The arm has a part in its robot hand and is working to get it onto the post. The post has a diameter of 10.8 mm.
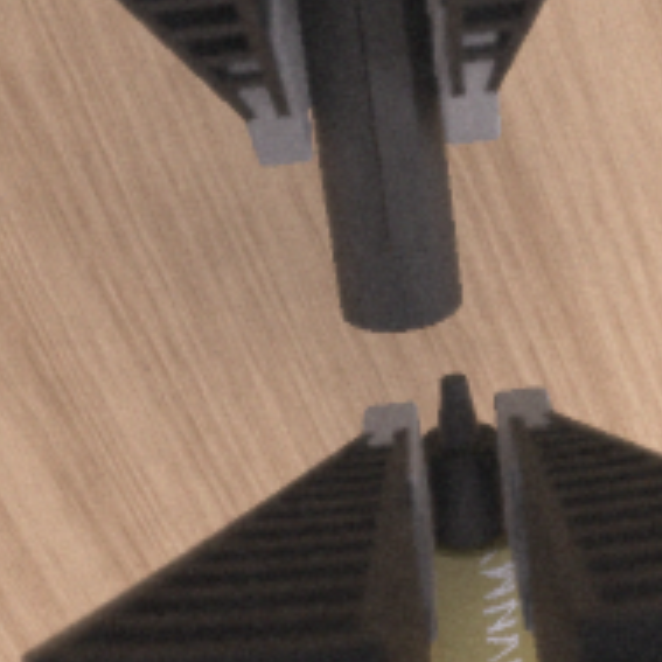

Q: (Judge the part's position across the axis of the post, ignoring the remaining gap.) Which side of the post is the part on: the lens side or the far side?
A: the far side
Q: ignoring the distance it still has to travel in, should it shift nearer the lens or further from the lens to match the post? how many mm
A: nearer the lens, 12.4 mm
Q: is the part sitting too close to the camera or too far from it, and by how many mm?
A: too far from the camera, 12.4 mm
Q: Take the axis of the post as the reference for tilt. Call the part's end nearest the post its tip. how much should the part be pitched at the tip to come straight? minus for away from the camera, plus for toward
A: +4°
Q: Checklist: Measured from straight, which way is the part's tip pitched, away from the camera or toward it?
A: The tip is pitched 4° away from the camera.
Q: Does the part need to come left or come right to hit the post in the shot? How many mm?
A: Right, 5.1 mm
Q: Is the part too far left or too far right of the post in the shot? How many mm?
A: Left, 5.1 mm
